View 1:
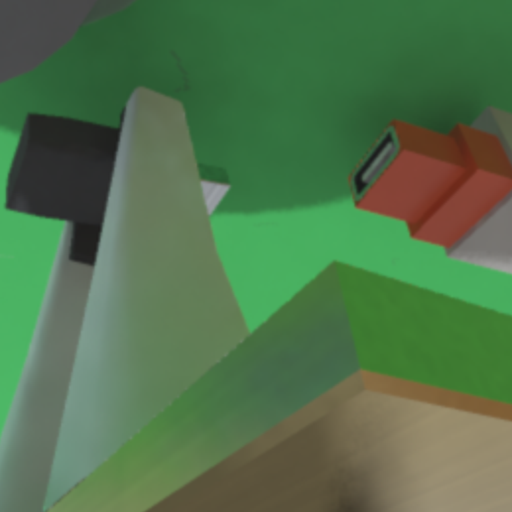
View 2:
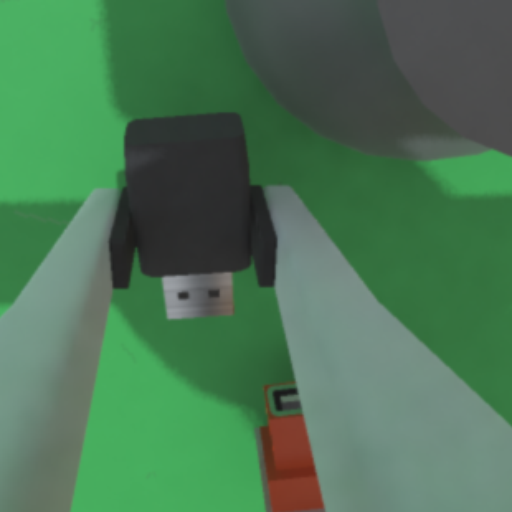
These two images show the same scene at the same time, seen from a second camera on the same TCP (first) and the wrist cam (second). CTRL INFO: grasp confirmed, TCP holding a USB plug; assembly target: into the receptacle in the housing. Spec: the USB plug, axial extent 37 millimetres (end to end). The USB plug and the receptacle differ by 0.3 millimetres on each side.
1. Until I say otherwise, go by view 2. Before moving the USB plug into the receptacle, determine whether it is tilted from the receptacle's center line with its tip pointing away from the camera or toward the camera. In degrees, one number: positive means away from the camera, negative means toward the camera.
10
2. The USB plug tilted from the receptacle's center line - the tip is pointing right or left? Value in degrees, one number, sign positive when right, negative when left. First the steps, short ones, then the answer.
Tip at (200, 308)
30 mm back along its center line: (187, 167)
If it were straight, that would be at (172, 154)
The difference has a component of 15.2 px right
At about 6.31 px/mm, that's 15.2 / 6.31 = 2.4 mm
Its tail end leans asin(2.4 / 30) = 5° that way, so its tip points left
So: -5
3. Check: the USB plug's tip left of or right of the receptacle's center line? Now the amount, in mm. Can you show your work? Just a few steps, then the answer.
Tip at (200, 308), receptacle at (306, 397)
Gap along the axis ≈ 24.3 mm
Pushed straight in, it lands at (218, 411)
Its miss has a component of 88.4 px left
Scale that way ≈ 5.14 px/mm
Offset = 88.4 / 5.14 = 17.2 mm
So: left, 17.2 mm
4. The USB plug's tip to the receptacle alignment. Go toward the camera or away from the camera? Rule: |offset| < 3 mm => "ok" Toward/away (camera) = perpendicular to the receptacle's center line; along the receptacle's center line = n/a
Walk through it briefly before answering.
View 2: tip at (200, 308), receptacle at (306, 397)
View 1: tip at (215, 197), receptacle at (373, 164)
Let g be the gap along the axis, d the offset away from view 2's camera, and s the offset to the right in view 2
s ≈ -17.2 mm
In view 2 it looks 14.4 mm out along the axis: 0.69 g + 0.72 d + 0.08 s = 14.4
In view 1 it looks 14.4 mm across the axis (down is positive): -0.62 d - 0.79 s = 14.4
Solving: g = 24.2 mm, d = -1.3 mm
So: ok
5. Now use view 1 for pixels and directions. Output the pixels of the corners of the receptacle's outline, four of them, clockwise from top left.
(390, 130), (396, 149), (358, 196), (353, 177)
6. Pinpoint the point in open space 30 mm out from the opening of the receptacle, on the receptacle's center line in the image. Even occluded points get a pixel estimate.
(220, 119)
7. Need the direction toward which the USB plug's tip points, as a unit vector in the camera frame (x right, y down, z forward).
[0.89, 0.16, 0.42]
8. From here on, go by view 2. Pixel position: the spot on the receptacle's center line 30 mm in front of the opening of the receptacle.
(291, 265)
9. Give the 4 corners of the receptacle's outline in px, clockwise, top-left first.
(271, 390), (334, 383), (342, 404), (275, 411)
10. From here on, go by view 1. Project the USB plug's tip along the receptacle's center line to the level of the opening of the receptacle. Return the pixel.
(328, 226)
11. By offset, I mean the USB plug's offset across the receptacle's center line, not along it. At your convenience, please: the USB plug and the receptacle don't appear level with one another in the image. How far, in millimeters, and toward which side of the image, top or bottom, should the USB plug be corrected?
Toward the top, 13.7 mm
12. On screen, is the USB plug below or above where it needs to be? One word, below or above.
below
